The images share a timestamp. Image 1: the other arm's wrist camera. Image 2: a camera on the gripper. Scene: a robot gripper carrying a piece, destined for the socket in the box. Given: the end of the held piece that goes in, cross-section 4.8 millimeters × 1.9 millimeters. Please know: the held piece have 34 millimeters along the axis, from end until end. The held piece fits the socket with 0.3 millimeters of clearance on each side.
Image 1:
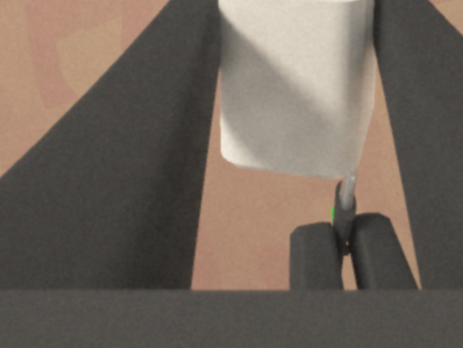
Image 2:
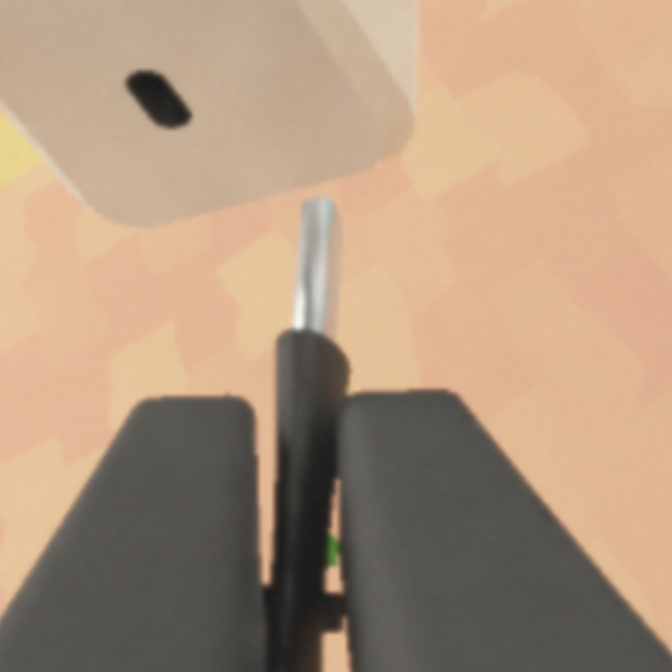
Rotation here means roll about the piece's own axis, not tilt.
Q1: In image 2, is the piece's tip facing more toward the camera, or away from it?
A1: away

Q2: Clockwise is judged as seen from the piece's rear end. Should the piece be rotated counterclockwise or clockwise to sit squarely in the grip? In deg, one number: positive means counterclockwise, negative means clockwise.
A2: -10

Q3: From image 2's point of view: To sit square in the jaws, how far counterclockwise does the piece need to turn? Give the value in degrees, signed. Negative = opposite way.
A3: -10
